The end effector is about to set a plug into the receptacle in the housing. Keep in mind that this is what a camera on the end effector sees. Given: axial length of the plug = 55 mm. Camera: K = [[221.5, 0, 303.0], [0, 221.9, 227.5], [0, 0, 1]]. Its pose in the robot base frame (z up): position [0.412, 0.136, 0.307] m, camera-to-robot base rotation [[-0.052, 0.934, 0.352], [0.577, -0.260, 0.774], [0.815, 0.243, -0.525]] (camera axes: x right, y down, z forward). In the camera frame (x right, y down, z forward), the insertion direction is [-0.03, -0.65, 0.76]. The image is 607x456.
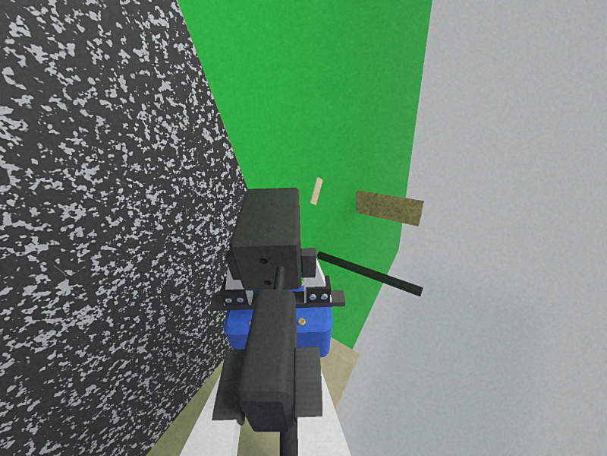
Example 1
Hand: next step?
Swing the plug's back end 3 deg right and 5 deg to the far side, pivoting on its tip. Shift the plug 0.0094 m left and 0.0052 m to the far side. Then slide it straight in.
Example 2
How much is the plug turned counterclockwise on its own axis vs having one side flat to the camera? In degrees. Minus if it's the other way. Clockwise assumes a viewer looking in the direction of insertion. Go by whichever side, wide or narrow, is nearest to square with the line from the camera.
+9
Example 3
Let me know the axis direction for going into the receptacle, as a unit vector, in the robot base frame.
[-0.33, 0.74, -0.58]
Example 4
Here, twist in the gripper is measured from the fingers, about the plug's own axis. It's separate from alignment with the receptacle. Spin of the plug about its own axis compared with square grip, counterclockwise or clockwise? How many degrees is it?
0 deg
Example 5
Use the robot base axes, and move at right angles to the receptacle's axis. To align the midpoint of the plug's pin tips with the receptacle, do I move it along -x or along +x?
+x
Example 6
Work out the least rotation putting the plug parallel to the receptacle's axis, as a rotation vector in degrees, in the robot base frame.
[-2, 2, 5]
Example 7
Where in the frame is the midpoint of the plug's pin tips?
[282, 281]
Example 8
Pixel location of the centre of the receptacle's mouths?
[265, 272]
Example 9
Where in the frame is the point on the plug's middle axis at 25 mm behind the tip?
[277, 327]
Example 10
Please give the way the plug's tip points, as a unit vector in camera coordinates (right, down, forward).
[0.01, -0.57, 0.82]
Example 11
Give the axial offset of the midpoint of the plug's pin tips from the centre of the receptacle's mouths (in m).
0.0091
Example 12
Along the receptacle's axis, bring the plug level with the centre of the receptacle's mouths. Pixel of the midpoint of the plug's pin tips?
[283, 267]
